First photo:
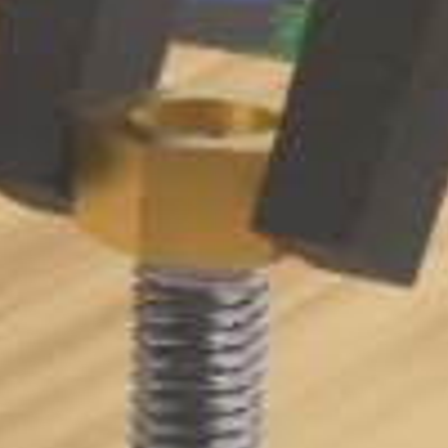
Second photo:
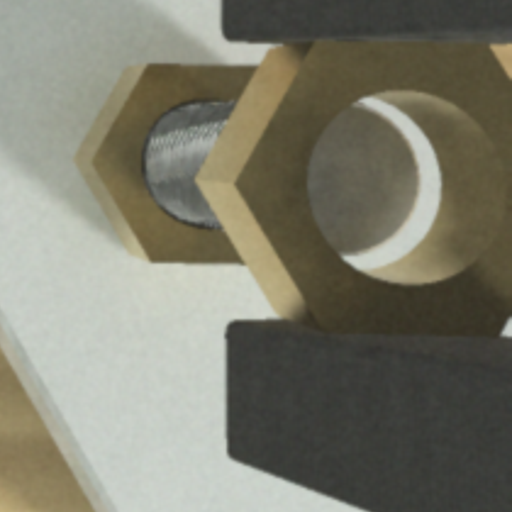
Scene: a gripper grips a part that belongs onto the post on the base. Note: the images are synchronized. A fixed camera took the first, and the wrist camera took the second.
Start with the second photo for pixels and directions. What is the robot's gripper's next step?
It's lined up and straight, so push it straight on.
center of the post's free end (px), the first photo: [201, 258]
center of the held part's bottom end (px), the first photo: [203, 233]
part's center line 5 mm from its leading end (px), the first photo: [205, 165]
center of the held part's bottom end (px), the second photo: [350, 181]
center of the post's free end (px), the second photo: [341, 178]
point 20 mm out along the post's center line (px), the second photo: [484, 193]
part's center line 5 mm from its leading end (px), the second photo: [381, 184]
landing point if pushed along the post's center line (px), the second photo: [339, 180]
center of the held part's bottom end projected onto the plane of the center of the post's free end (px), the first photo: [202, 259]

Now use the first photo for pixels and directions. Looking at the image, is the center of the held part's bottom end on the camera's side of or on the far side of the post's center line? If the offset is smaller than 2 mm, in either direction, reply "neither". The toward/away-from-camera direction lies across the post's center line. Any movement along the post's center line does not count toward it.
neither

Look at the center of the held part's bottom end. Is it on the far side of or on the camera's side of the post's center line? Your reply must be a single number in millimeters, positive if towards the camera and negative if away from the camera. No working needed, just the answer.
0.2
